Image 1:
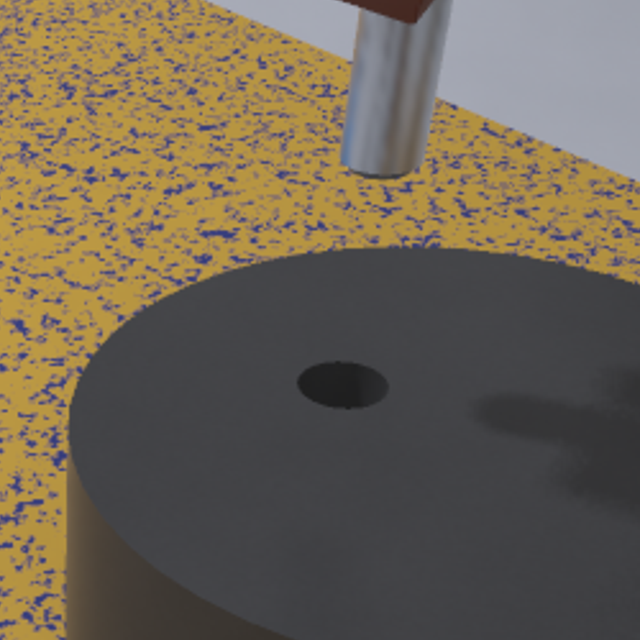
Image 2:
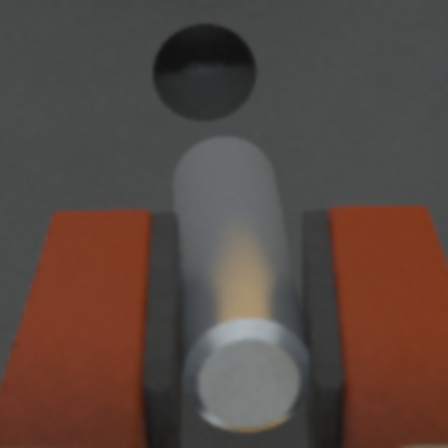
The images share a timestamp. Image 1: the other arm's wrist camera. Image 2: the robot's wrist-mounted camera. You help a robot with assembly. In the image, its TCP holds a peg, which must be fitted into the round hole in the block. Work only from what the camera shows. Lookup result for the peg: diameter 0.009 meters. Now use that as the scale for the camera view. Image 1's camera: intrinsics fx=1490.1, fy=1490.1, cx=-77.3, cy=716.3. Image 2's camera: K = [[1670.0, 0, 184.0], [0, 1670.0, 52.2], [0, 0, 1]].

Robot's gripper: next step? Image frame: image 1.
It's lined up and straight, so slide it straight in.
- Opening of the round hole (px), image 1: (342, 384)
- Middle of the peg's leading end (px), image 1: (380, 166)
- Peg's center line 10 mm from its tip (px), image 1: (395, 72)
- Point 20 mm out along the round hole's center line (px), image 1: (367, 228)
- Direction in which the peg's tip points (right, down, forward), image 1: [0.06, 0.72, 0.69]
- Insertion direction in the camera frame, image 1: [0.06, 0.72, 0.69]
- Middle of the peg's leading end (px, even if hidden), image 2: (223, 179)
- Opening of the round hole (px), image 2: (204, 73)
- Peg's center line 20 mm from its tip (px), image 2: (236, 284)
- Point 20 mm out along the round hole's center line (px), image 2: (213, 148)
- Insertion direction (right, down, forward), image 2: [-0.03, -0.33, 0.94]
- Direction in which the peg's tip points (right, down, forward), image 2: [-0.03, -0.33, 0.94]
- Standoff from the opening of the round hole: 27.0 mm
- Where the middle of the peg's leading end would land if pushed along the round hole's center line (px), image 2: (210, 73)
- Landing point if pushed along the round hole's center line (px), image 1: (345, 382)
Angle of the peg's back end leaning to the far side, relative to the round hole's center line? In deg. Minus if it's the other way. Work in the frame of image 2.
0
